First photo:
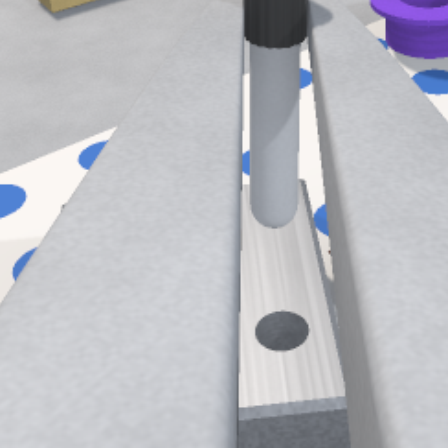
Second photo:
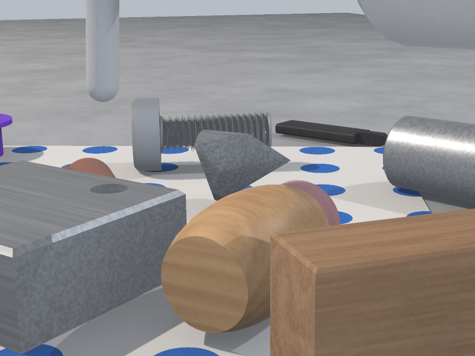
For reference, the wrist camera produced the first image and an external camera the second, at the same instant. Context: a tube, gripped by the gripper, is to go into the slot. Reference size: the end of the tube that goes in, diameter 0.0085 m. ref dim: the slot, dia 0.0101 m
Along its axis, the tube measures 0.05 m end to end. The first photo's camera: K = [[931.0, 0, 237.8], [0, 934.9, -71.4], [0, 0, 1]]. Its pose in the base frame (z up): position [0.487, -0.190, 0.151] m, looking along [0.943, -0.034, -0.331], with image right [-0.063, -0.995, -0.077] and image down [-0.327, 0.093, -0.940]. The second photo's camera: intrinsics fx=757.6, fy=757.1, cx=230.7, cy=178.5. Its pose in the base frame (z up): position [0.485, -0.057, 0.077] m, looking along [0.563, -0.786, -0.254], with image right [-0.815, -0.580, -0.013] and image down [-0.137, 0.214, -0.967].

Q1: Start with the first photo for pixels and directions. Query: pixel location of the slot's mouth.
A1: x=281, y=330

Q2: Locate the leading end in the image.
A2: x=273, y=222

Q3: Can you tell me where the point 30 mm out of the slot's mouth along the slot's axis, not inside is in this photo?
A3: x=271, y=193

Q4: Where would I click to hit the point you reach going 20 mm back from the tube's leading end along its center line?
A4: x=274, y=124

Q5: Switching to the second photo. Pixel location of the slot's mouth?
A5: x=109, y=188

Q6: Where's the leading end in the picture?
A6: x=102, y=101

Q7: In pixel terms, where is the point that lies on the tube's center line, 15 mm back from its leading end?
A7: x=102, y=43

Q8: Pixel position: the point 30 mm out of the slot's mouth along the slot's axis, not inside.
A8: x=102, y=76

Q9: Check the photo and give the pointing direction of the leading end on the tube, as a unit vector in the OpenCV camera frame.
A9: [-0.03, 0.98, 0.20]

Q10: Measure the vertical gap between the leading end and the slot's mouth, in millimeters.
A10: 23

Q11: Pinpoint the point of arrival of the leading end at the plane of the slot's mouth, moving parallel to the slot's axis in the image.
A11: x=107, y=188

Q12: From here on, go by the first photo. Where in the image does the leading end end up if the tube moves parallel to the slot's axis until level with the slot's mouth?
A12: x=281, y=328

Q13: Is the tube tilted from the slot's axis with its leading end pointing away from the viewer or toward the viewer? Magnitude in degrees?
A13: 0°

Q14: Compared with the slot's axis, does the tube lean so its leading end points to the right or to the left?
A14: Left

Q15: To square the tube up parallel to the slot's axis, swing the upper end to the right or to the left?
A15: Left
